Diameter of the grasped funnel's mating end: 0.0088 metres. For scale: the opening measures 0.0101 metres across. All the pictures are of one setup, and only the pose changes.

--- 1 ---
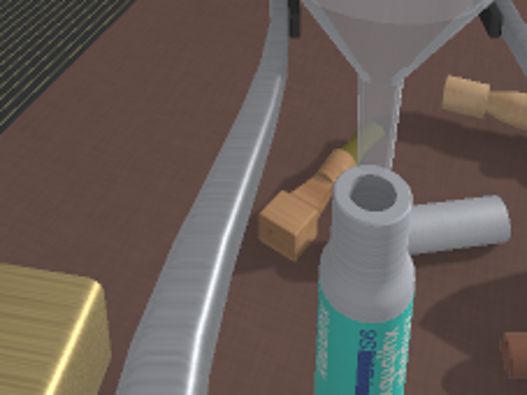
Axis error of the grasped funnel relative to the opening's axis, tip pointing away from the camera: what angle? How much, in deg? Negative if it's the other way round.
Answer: 0
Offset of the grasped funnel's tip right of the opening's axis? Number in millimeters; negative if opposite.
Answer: 0.0
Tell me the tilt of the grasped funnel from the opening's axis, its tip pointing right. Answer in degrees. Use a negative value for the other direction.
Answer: 0
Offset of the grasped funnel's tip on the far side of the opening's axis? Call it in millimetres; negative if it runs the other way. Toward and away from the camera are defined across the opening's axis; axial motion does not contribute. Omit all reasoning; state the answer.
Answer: 0.0
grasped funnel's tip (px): [374, 162]

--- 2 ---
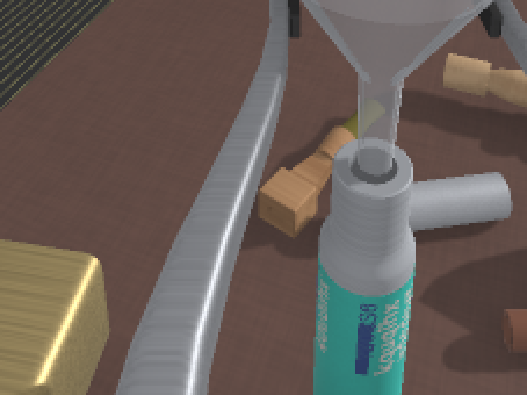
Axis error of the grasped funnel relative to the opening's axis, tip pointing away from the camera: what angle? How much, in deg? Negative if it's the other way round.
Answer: -1
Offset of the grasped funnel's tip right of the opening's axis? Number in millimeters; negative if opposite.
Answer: 0.3
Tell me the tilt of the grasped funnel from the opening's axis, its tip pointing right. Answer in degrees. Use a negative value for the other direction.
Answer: 0
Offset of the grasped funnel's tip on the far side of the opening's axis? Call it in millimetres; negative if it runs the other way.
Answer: -0.1
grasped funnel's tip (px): [374, 162]

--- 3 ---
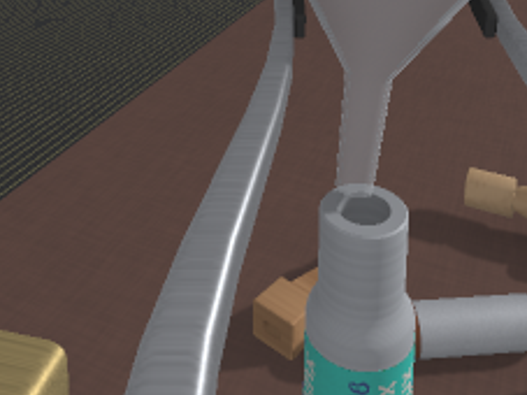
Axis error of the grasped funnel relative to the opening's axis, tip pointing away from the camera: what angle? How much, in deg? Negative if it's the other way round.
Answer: -5
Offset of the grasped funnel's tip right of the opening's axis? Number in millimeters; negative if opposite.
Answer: -2.0
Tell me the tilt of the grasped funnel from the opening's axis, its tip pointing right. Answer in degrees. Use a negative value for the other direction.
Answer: -5
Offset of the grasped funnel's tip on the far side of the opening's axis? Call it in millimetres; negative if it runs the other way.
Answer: 2.7
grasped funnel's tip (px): [354, 187]

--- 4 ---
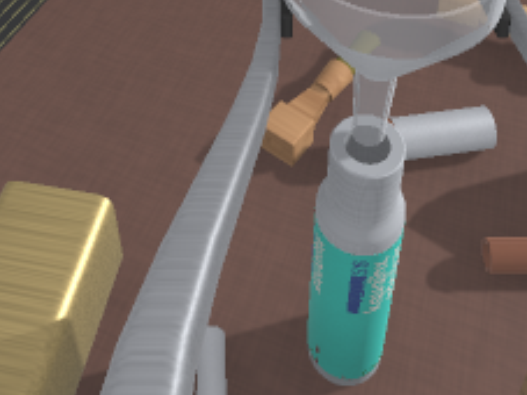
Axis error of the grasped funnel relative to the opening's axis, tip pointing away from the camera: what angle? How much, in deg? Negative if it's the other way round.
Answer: 3
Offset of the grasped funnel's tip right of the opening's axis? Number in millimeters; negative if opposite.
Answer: -0.2
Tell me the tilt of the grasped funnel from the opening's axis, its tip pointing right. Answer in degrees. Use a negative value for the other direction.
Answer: -1
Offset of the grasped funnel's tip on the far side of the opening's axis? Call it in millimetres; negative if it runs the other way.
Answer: 1.3
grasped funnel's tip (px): [368, 132]

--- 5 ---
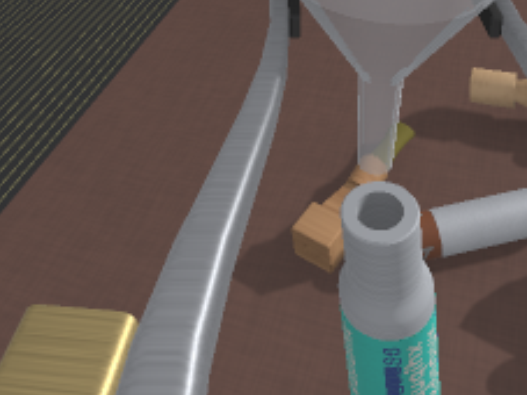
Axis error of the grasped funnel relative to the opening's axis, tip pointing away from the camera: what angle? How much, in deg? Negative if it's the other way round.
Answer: -1
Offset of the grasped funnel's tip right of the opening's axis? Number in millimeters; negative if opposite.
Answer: -0.2
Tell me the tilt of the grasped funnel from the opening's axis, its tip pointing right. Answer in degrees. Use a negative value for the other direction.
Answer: -7
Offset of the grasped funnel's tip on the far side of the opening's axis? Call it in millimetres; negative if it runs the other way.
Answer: 2.0
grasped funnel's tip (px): [374, 162]

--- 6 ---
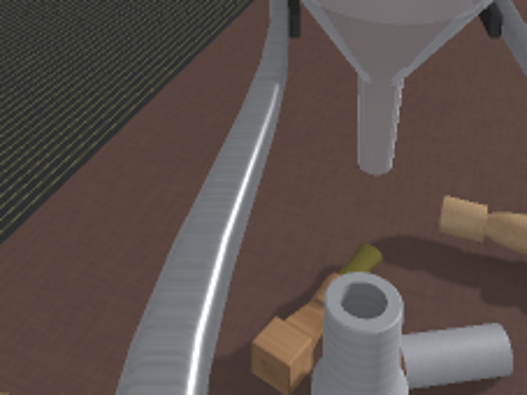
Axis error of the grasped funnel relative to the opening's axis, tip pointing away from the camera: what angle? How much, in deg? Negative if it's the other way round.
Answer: 10
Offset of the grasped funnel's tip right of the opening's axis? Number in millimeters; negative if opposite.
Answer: 1.2
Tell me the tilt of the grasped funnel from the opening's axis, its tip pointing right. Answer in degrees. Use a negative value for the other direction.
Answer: -1
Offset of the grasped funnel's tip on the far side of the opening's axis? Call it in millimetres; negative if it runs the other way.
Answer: 3.6
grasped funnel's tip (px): [374, 162]

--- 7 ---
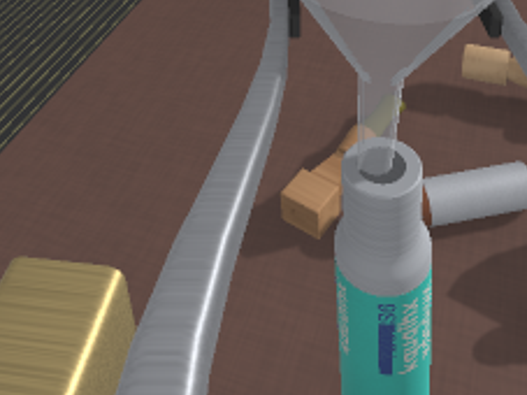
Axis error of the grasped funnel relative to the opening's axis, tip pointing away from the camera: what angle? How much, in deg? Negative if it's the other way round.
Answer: -2
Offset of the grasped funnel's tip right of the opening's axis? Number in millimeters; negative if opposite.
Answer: -1.3
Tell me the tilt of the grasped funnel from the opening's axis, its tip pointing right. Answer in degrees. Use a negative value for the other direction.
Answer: -4
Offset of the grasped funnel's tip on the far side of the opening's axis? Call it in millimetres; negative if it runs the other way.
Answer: 0.3
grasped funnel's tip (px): [374, 162]

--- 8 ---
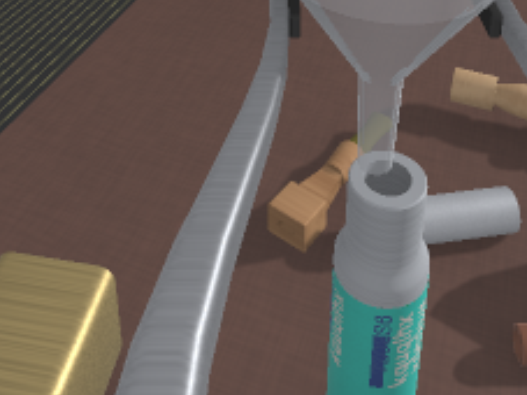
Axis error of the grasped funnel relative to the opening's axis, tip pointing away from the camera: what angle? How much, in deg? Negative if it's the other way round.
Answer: 0
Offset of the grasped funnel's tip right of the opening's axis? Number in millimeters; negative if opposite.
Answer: -2.9
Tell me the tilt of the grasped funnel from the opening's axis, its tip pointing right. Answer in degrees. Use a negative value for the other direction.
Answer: 0
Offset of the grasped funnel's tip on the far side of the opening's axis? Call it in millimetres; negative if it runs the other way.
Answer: -1.4
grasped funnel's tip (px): [374, 162]
